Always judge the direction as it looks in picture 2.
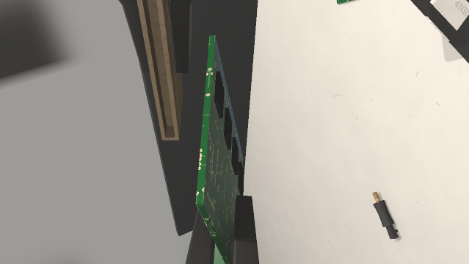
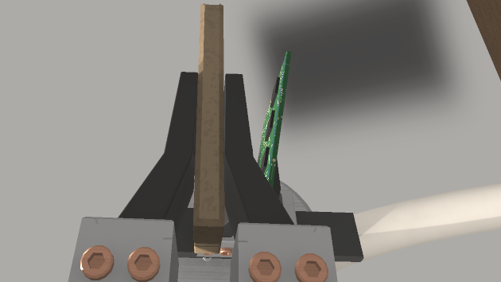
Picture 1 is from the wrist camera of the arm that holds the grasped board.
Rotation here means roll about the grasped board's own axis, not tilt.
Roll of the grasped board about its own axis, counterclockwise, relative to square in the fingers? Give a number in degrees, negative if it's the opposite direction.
-11
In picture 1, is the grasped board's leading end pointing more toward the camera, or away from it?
Away
